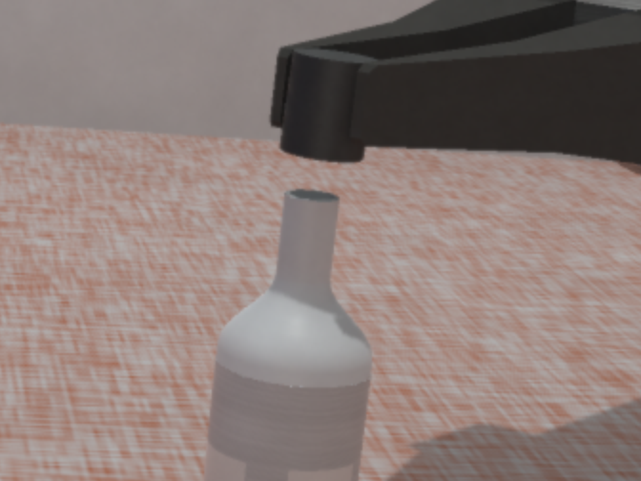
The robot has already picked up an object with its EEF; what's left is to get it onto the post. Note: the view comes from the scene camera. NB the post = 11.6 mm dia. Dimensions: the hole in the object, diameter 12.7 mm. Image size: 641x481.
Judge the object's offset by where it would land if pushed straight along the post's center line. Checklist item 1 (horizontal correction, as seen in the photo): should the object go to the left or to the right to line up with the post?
Left
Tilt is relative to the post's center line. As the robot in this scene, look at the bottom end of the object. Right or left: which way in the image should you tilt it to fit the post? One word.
right
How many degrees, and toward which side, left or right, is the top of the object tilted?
2 degrees, right
